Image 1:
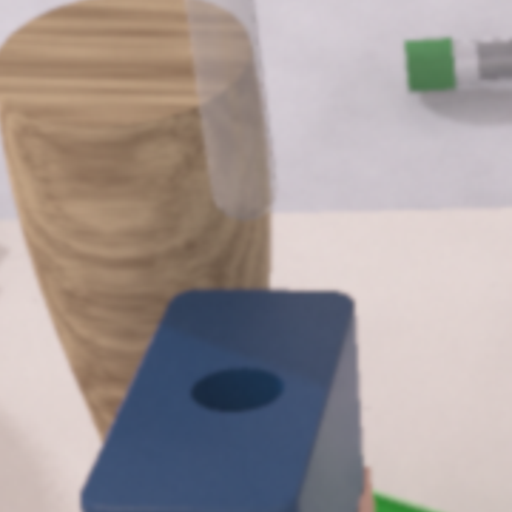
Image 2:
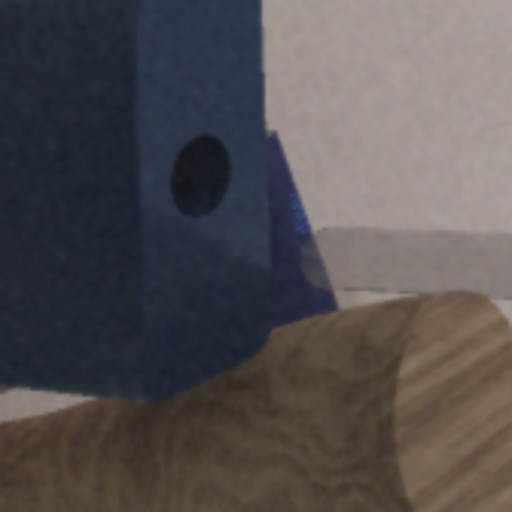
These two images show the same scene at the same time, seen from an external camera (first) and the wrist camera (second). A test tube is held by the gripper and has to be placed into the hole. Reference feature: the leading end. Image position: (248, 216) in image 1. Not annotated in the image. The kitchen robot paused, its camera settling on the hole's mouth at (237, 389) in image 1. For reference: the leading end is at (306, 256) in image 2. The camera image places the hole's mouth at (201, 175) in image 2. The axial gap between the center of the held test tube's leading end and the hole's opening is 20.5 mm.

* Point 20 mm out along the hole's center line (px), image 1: (227, 254)
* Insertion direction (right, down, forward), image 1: [-0.01, 0.90, 0.43]
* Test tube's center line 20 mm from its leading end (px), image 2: (425, 261)
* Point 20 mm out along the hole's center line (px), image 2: (305, 178)
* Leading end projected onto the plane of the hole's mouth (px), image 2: (199, 250)
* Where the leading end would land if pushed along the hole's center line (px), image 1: (258, 351)

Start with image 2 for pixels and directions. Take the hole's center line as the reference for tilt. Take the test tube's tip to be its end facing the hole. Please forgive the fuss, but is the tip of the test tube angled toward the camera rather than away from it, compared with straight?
Yes

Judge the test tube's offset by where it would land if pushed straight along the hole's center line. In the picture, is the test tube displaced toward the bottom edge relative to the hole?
Yes

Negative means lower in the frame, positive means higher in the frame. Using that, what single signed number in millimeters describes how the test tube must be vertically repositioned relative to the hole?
+11 mm

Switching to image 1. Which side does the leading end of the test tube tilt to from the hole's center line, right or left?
Right

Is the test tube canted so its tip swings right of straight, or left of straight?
Right

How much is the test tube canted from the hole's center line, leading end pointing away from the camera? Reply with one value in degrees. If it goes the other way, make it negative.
-1.4
